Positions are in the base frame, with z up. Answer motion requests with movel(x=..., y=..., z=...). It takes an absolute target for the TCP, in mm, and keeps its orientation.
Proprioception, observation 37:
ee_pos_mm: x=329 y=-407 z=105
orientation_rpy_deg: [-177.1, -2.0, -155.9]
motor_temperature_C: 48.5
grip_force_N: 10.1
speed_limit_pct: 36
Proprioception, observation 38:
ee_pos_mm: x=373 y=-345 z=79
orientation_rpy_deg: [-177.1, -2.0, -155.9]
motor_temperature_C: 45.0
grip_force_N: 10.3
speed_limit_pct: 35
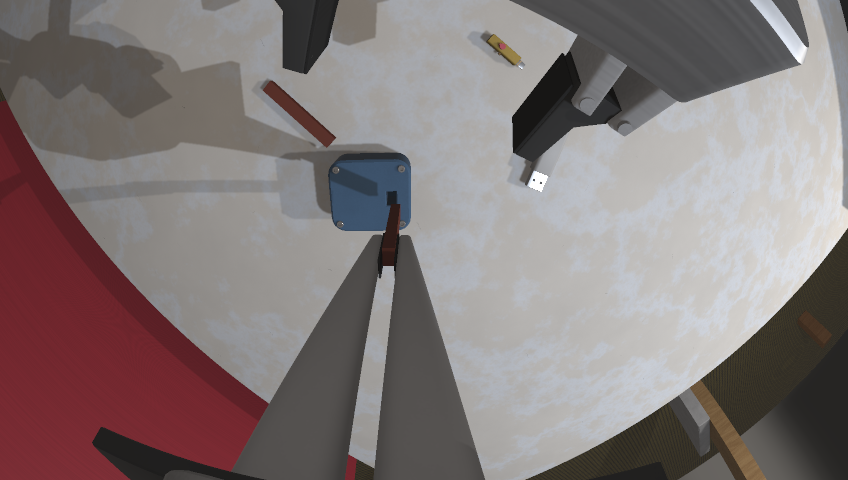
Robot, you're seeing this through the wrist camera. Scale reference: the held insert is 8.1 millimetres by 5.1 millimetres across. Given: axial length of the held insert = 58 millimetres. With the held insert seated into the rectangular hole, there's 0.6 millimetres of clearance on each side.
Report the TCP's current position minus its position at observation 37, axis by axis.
x=44 y=62 z=-26
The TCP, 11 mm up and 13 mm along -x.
movel(x=360, y=-345, z=90)
